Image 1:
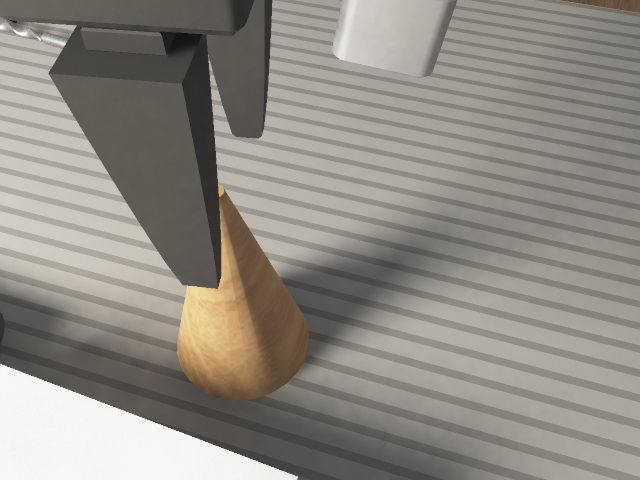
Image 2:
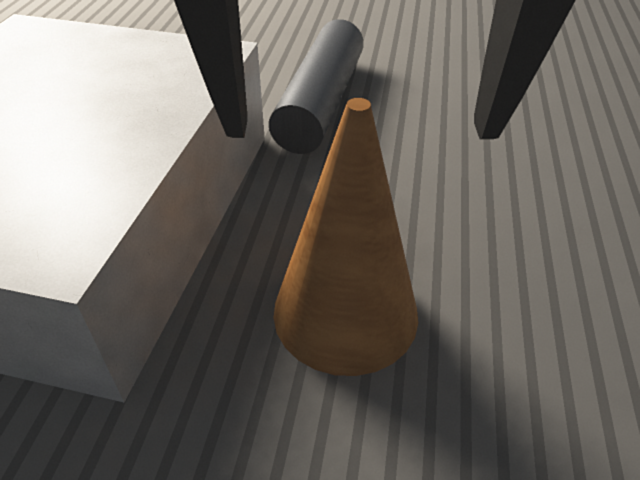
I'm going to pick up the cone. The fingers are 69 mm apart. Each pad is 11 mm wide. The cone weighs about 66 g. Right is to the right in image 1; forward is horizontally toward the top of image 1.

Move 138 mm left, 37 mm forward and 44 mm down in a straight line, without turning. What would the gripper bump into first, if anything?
Nothing
